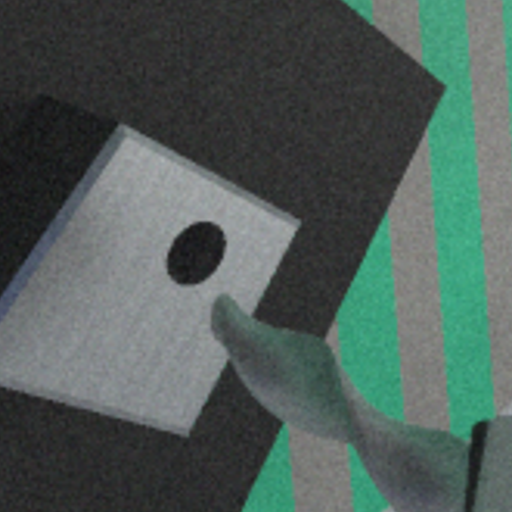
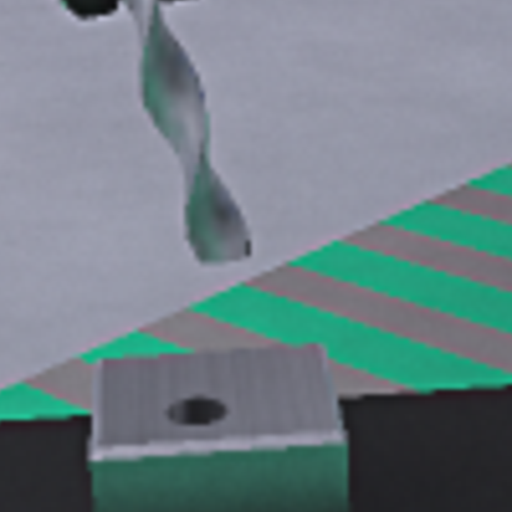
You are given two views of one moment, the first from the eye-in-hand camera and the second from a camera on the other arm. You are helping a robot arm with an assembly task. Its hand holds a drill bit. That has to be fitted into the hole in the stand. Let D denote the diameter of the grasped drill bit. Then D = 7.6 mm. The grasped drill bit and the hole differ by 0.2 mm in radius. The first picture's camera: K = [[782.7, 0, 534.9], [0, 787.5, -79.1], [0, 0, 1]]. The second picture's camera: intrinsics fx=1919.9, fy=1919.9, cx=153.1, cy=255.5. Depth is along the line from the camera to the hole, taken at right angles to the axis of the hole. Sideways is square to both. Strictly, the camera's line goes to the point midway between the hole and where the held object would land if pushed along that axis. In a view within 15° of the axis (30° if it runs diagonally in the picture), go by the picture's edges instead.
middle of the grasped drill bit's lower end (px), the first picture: (225, 320)
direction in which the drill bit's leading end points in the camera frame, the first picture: [-0.83, -0.20, 0.52]
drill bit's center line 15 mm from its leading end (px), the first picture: (320, 392)
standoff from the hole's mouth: 19.3 mm

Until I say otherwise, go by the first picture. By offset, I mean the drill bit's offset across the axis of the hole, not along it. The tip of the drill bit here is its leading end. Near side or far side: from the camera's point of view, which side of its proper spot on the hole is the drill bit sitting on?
Near side

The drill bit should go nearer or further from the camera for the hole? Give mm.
Further, 4.7 mm.
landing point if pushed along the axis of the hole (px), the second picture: (234, 394)
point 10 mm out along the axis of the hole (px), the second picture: (191, 340)

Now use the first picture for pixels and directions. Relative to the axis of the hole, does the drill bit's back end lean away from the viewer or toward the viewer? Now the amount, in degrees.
away, 14 degrees
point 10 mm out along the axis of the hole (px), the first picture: (237, 274)
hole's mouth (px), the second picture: (196, 411)
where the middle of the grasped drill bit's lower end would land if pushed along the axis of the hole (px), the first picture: (146, 271)
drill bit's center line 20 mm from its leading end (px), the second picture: (177, 111)
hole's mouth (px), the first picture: (197, 253)
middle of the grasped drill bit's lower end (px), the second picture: (225, 258)

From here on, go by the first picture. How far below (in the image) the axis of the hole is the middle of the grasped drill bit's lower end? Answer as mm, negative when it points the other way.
4.4

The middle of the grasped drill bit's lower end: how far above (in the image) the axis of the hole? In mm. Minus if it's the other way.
-4.4

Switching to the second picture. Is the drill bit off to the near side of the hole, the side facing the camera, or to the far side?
far

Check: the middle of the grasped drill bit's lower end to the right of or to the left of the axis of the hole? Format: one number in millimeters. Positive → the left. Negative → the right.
-5.0

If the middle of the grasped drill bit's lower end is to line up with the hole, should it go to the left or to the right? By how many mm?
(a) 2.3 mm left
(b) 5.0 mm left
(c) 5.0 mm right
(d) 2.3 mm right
b

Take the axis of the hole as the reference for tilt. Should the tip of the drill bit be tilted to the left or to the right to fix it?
The tip should be tilted to the left.
